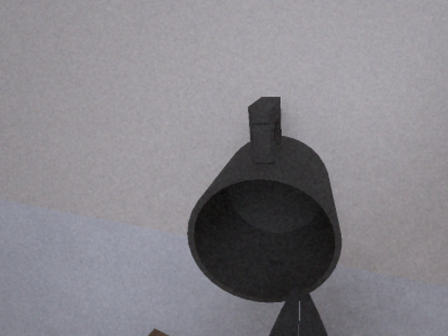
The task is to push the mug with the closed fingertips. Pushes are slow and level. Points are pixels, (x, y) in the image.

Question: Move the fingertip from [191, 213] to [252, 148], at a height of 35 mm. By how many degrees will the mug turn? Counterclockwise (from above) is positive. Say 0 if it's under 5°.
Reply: -45
